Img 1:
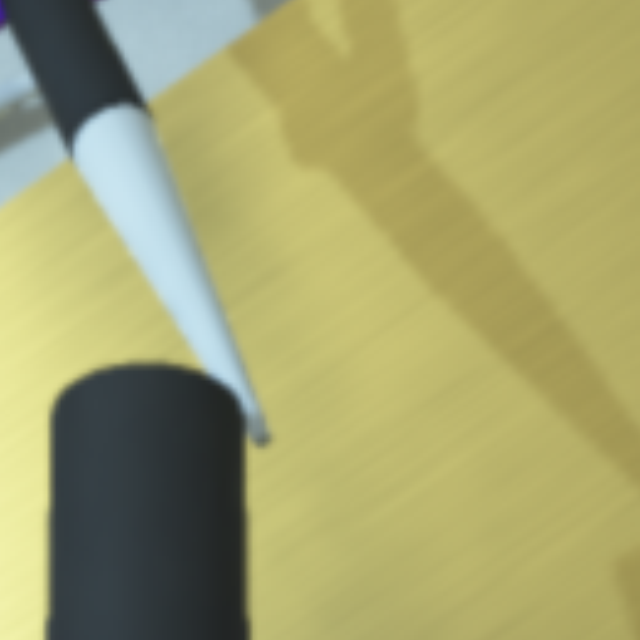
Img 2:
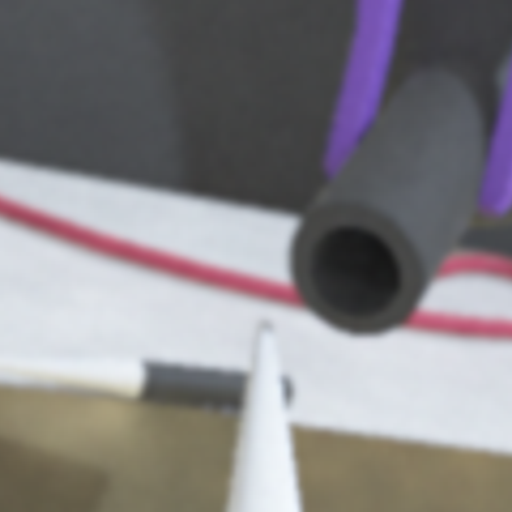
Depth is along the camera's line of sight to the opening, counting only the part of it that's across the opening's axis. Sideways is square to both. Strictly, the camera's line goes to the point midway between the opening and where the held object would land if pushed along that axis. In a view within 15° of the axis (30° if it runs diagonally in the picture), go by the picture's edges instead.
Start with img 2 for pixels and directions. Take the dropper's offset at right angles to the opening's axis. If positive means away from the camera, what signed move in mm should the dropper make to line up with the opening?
-11.4 mm
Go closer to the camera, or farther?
Closer.
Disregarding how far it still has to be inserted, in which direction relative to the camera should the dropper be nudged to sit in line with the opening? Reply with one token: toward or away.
toward
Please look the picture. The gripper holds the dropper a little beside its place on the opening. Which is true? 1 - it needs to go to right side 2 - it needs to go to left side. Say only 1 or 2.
1
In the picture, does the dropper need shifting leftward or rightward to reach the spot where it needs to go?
It needs shifting rightward.
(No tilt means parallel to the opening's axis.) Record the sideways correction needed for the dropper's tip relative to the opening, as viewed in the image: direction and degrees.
Right, 21°
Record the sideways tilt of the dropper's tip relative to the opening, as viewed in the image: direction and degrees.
Left, 21°
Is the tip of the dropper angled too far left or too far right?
Too far left
